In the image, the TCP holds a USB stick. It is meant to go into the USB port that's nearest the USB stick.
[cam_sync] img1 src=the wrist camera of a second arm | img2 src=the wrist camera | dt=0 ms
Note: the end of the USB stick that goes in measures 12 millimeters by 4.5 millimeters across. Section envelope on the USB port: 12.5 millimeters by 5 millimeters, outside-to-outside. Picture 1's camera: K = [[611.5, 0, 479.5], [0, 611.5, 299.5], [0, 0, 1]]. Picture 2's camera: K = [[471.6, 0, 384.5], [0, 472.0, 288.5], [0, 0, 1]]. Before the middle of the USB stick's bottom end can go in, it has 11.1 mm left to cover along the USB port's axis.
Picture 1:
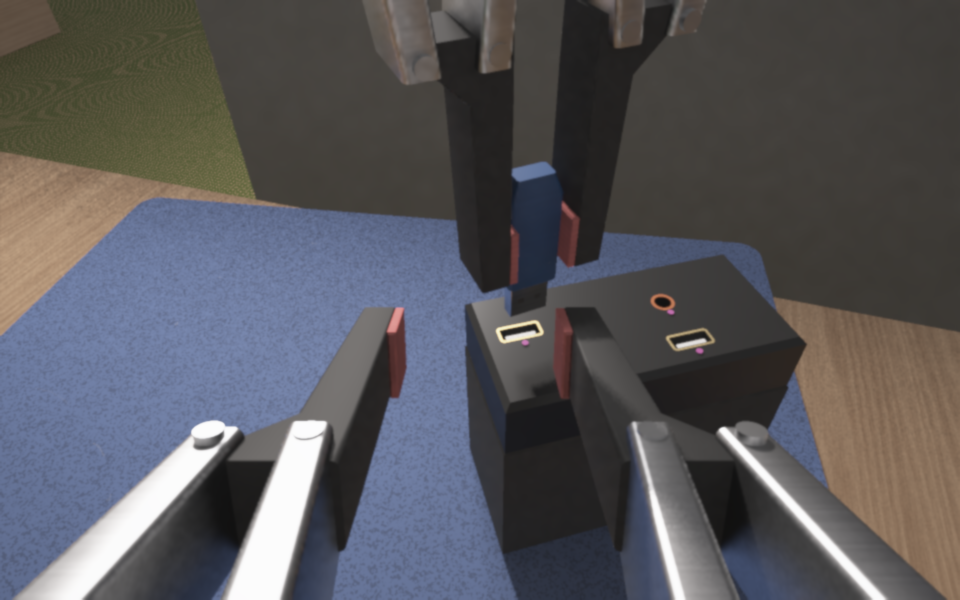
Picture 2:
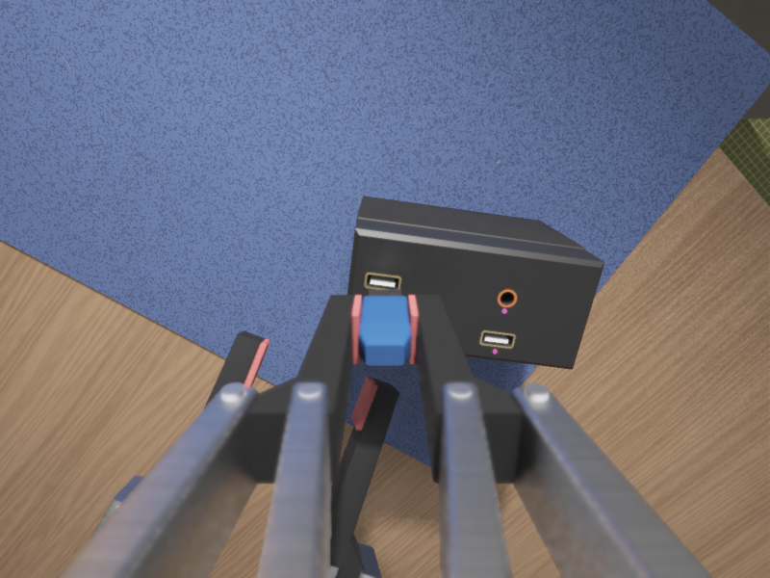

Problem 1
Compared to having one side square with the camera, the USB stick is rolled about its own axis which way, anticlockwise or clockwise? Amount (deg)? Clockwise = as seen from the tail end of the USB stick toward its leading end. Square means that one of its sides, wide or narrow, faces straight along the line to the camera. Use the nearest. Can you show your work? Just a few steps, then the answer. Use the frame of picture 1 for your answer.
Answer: Across its leading end, its midline runs from [507, 313] to [542, 301]
Square to the camera, that would run from [505, 306] to [545, 308]
So it's rolled about 28° anticlockwise
Answer: Anticlockwise, 28°

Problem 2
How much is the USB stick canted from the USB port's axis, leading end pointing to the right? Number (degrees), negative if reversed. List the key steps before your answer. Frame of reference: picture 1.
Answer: Leading end at [525, 307]
30 mm back along its center line: [529, 226]
If it were straight, that would be at [528, 225]
The difference has a component of 0.6 px to the right
At about 3.73 px/mm, that's 0.6 / 3.73 = 0.2 mm
Its tail end leans asin(0.2 / 30) = 0° that way
Answer: 0

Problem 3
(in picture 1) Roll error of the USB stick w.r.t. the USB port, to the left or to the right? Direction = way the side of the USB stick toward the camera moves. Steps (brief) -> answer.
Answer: Across its leading end, its midline runs from [507, 313] to [542, 301]
Matched to the USB port, that would run from [506, 311] to [543, 303]
So it's rolled about 8° to the right
Answer: Right

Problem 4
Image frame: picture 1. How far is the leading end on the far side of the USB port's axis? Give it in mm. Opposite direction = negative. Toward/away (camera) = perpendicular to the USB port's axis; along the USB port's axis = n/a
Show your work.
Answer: Picture 1: leading end at [525, 307], USB port at [519, 331]
Picture 2: leading end at [385, 294], USB port at [382, 282]
Let g be the gap along the axis, d the offset away from picture 1's camera, and s the offset to the right in picture 1
s ≈ 1.3 mm
In picture 1 it looks 7.4 mm out along the axis: 0.71 g + 0.7 d = 7.4
In picture 2 it looks 4.6 mm out along the axis: 0.31 g - 0.85 d + 0.43 s = 4.6
Solving: g = 11.1 mm, d = -0.7 mm
Answer: -0.7

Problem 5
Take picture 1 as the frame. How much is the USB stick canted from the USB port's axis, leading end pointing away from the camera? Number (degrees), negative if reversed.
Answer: 1

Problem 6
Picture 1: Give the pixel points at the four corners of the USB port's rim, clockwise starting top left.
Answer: [498, 330], [536, 322], [541, 333], [503, 341]

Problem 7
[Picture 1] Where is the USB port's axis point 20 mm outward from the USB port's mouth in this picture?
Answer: [521, 283]

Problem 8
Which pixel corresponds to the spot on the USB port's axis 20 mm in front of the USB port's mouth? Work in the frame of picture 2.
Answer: [382, 300]

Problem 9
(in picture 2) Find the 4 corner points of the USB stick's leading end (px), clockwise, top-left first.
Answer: [368, 289], [401, 289], [401, 300], [368, 300]

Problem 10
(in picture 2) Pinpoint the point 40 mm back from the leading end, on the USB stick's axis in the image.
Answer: [384, 344]

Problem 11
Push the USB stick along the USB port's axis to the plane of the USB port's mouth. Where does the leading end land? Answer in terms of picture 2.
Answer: [385, 285]

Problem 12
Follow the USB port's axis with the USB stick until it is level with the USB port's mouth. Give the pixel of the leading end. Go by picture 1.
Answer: [524, 333]

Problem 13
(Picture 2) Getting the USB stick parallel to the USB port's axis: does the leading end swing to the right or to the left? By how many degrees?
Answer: 0°

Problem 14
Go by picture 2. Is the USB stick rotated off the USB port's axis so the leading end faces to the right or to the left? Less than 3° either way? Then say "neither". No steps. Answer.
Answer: neither
